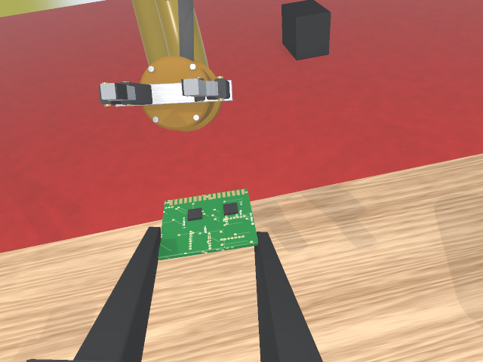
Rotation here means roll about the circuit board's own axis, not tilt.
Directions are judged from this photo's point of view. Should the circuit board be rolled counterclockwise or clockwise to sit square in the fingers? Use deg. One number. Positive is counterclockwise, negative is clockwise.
-11

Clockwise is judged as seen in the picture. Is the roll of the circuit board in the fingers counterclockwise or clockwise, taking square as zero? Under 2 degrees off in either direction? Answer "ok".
Counterclockwise
